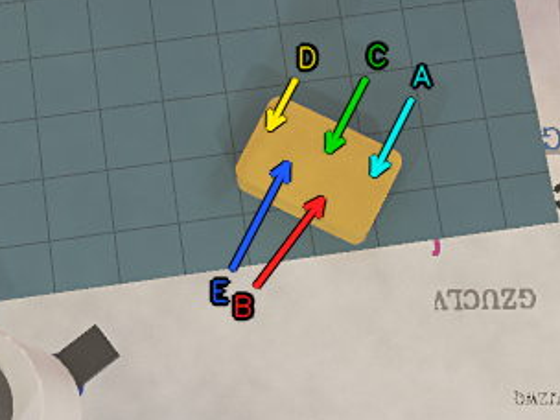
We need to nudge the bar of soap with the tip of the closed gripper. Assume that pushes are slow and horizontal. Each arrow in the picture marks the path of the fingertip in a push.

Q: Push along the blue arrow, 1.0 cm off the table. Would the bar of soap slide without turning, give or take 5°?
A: No.

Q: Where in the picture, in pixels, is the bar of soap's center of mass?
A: [317, 171]

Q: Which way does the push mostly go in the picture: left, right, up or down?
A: up

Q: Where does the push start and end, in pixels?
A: From [232, 268] to [286, 164]
